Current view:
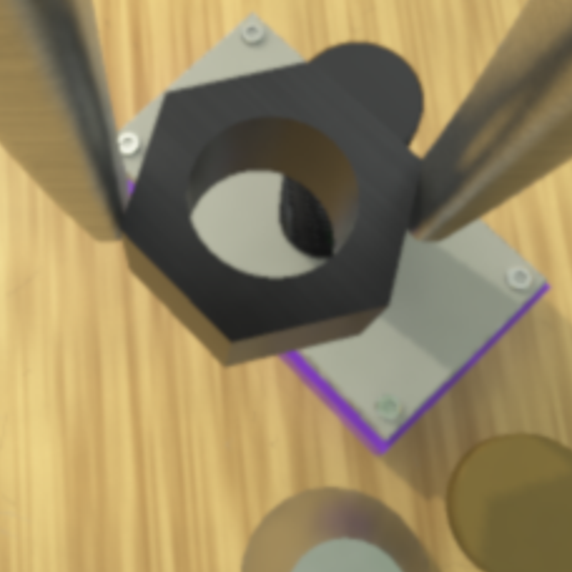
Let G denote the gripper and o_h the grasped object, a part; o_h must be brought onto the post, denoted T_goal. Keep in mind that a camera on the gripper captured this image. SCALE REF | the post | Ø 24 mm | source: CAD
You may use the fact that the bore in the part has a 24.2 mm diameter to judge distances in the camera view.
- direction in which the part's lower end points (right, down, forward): [0.00, 0.29, 0.96]
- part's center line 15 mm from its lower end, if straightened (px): (262, 213)
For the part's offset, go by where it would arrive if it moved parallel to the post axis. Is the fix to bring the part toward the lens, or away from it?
Away from the lens, 30 mm.
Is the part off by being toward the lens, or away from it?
Toward the lens, 30 mm.
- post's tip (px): (358, 98)
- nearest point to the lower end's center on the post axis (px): (361, 87)
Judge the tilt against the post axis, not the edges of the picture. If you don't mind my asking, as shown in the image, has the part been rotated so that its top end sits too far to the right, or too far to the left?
Its top end sits 3° too far to the right.
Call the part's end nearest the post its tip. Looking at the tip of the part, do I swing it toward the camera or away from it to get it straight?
Away
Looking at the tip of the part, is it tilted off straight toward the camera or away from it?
Toward
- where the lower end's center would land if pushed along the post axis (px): (260, 246)
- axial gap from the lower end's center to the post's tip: 0.005 m
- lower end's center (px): (260, 239)
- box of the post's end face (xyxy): [296, 43, 421, 156]
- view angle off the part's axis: 19°
